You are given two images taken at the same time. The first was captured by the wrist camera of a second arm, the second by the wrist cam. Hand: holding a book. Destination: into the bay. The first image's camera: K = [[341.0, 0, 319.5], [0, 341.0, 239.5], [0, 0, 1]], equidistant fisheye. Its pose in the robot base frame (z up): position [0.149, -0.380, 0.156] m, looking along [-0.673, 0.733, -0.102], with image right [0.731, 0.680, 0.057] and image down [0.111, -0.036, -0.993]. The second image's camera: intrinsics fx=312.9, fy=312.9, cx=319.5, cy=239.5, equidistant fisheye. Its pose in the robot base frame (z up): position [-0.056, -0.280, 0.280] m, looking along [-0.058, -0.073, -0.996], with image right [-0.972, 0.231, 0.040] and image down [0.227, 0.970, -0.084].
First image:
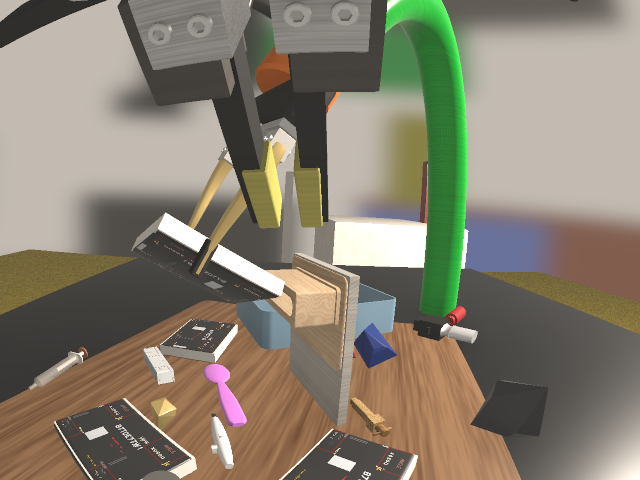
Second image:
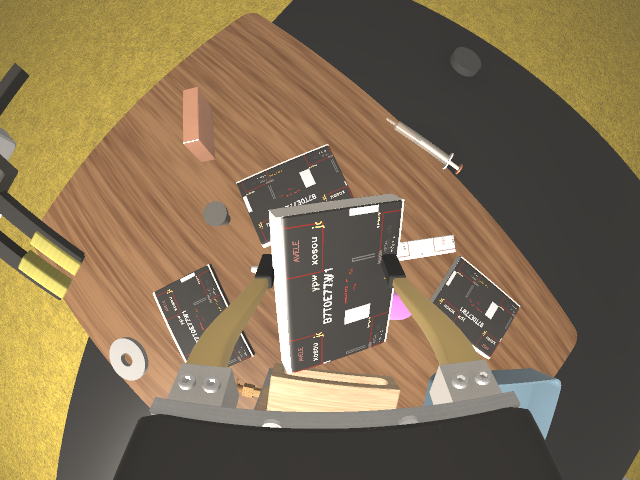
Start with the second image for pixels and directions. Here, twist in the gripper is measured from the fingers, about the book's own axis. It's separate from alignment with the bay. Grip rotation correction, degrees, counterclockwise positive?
-24.1°
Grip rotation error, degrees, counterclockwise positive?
+24.1°
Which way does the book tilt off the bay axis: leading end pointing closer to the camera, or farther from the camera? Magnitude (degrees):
farther, 30.4°
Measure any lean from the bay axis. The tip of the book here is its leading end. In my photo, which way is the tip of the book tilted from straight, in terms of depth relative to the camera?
Away from the camera
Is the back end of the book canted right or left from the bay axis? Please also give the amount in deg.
left, 4.6°
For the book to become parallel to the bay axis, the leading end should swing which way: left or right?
left
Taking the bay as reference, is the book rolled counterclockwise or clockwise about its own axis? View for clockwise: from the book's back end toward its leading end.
counterclockwise
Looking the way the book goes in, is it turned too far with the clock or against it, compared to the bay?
Against it
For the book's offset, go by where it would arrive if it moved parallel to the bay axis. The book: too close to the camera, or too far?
Too close
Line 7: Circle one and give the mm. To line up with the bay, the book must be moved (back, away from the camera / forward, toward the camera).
Back, away from the camera, 4.1 mm
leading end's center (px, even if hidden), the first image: [255, 293]
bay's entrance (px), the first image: [277, 295]
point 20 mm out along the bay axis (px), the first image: [253, 297]
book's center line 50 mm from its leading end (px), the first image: [202, 265]
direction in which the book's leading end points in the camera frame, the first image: [0.69, 0.47, 0.55]
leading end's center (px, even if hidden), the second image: [336, 351]
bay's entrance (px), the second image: [336, 377]
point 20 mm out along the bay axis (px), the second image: [340, 349]
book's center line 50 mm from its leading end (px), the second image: [339, 287]
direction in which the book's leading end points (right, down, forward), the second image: [0.00, 0.91, 0.41]
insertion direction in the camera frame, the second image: [-0.15, 0.98, -0.09]
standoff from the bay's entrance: 19.0 mm
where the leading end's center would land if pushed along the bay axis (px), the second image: [332, 378]
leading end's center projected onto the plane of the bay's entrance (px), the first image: [278, 292]
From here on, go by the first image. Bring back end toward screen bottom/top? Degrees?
Toward screen bottom, 25.3°
